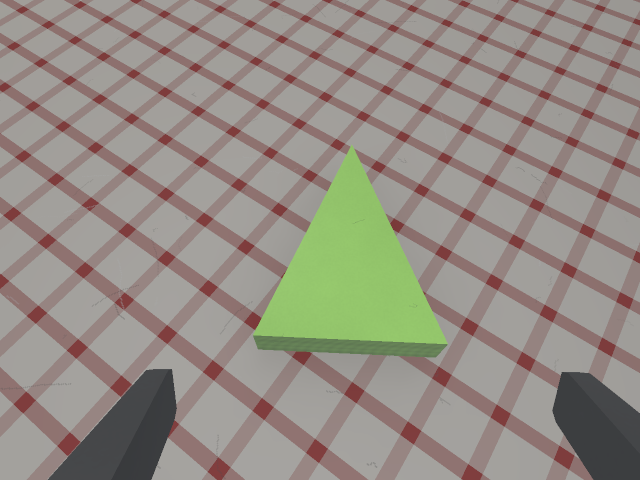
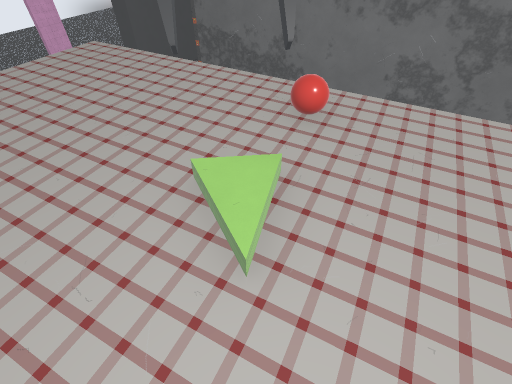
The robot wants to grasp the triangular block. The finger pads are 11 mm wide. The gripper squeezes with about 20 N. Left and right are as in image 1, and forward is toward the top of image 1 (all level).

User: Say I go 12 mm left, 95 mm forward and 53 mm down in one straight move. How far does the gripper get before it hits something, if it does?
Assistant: All the way
